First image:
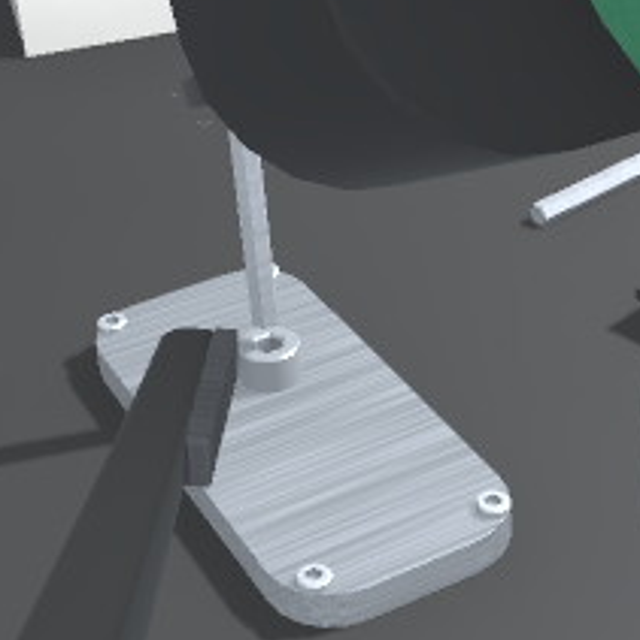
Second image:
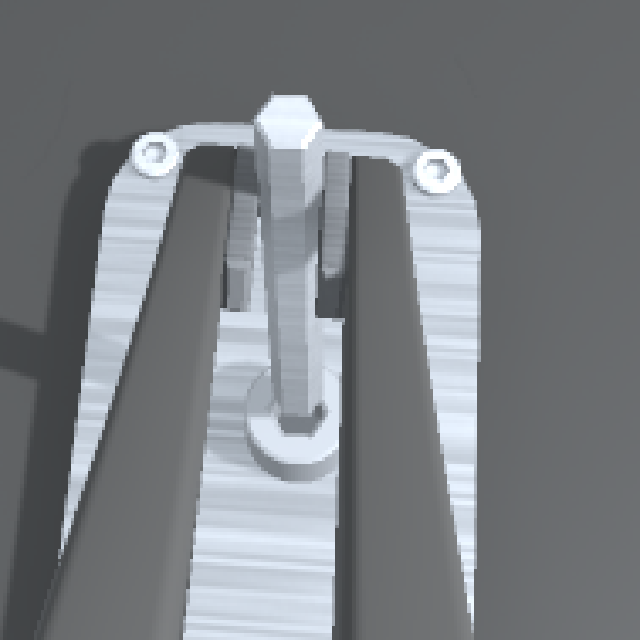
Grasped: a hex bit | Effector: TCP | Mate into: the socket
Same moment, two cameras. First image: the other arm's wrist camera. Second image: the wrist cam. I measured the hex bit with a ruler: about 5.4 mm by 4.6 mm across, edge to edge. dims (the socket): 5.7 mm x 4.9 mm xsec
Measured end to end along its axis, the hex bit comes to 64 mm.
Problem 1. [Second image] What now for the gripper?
It's lined up and straight, so guide it straight in.
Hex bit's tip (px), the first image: [265, 322]
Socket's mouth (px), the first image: [268, 342]
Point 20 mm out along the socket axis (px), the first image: [258, 252]
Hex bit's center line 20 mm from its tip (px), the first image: [254, 231]
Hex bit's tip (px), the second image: [297, 395]
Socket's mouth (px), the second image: [297, 409]
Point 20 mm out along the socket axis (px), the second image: [296, 345]
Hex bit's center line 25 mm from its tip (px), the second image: [294, 309]
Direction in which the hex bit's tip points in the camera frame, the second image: [0.05, 0.51, 0.86]
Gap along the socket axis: 4.6 mm
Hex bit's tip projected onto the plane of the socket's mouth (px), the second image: [297, 409]
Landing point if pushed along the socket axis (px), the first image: [267, 342]
